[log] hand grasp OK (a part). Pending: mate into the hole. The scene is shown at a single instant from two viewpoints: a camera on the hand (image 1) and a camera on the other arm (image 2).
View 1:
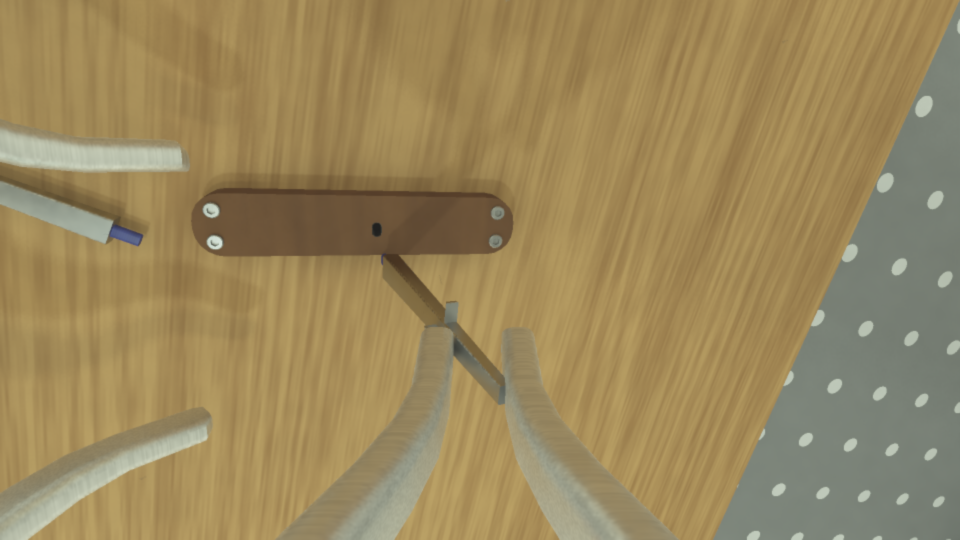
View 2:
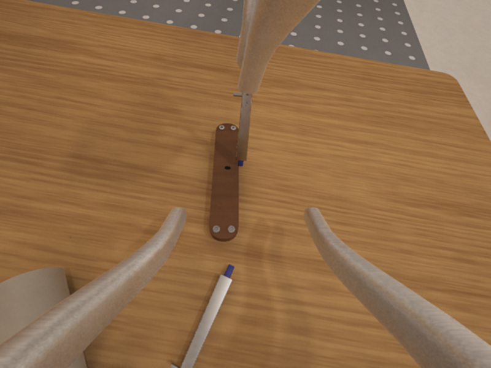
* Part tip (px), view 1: (384, 259)
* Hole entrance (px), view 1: (376, 229)
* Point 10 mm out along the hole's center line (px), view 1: (378, 239)
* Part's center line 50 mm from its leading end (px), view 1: (449, 332)
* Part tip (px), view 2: (240, 165)
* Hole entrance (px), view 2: (227, 167)
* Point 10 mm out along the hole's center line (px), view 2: (227, 159)
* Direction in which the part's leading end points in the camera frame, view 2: [-0.09, 0.66, 0.75]
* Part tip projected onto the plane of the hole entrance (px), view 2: (240, 165)
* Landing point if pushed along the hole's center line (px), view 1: (384, 258)

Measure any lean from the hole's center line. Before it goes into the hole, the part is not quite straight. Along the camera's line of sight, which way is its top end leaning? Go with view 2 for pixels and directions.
Away from the camera

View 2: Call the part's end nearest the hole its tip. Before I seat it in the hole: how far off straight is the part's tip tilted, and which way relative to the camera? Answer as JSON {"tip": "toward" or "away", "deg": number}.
{"tip": "toward", "deg": 13.3}

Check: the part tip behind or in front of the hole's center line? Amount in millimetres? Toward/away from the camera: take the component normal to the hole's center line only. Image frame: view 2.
Behind, 2.4 mm

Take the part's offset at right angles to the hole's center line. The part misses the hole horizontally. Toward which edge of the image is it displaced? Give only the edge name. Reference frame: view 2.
right

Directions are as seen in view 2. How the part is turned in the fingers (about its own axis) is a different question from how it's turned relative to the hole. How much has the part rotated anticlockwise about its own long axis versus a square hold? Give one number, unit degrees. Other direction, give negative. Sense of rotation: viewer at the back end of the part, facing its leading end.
-6.0
